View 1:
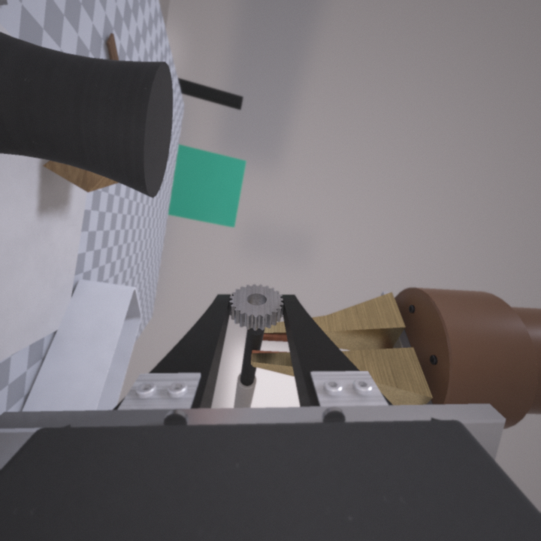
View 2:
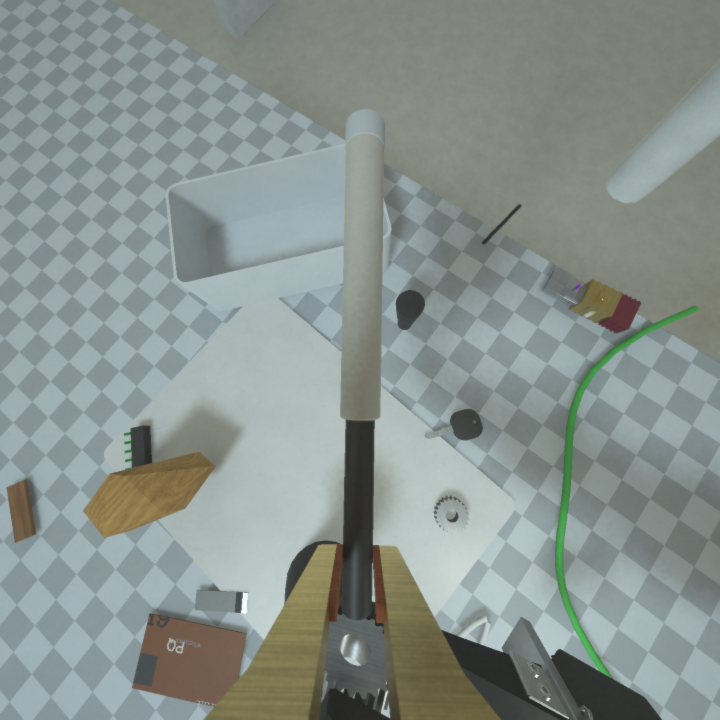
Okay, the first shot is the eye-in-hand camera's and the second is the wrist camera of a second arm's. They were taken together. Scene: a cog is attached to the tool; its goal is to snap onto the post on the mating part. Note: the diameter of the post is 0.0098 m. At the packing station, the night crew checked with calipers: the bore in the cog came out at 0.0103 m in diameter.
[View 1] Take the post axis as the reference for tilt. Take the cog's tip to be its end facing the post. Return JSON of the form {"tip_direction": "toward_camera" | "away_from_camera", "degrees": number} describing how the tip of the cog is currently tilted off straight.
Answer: {"tip_direction": "toward_camera", "degrees": 12}
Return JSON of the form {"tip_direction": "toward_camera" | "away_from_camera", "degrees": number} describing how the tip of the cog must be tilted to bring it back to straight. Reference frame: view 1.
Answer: {"tip_direction": "away_from_camera", "degrees": 12}
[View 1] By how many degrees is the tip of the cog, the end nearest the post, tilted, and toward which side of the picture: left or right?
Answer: 6° to the right
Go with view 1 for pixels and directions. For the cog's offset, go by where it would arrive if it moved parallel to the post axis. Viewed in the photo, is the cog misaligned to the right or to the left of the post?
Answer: Left
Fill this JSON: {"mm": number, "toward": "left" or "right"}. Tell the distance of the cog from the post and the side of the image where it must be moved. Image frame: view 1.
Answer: {"mm": 1.4, "toward": "right"}
